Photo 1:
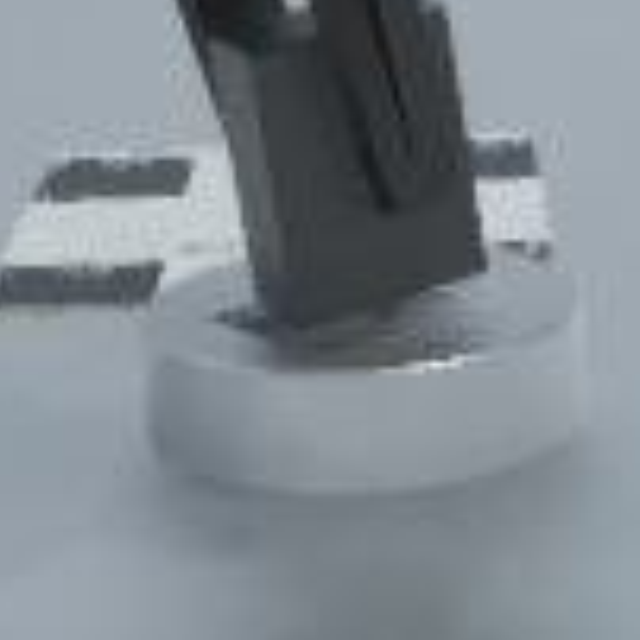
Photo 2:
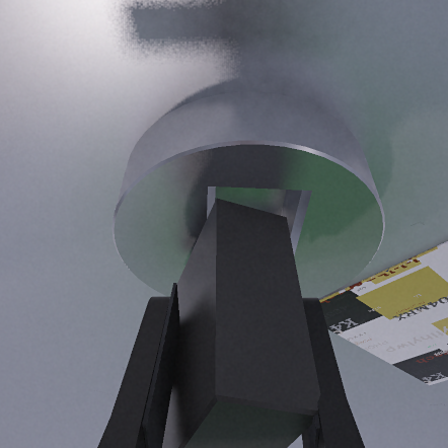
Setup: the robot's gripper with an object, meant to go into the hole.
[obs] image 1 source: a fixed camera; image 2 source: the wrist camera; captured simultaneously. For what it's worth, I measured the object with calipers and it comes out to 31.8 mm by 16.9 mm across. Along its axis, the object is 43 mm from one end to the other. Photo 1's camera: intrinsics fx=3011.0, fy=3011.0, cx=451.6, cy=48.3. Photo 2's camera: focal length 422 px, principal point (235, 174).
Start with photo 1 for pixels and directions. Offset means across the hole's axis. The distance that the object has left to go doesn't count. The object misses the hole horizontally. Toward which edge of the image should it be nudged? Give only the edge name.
left

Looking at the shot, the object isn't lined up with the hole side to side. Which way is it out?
Right

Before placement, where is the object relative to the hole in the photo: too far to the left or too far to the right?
It's too far to the right.

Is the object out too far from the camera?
No

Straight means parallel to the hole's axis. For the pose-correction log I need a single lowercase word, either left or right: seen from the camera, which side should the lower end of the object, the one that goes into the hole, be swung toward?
left

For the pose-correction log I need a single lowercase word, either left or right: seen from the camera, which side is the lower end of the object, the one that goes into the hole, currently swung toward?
right

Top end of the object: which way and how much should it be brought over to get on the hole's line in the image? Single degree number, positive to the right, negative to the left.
6.2°

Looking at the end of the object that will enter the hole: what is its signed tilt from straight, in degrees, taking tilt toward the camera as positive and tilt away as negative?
-4.0°

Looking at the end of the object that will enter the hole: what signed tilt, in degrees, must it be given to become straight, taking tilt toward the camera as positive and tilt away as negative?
4.0°

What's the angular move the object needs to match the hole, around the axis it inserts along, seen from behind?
17.3 degrees counterclockwise

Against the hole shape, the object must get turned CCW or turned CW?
CCW

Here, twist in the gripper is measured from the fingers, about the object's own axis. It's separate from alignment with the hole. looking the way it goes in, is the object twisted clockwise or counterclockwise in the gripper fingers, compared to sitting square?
clockwise

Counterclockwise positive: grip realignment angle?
+21.4°

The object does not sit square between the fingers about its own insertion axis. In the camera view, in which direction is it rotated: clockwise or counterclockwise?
Clockwise
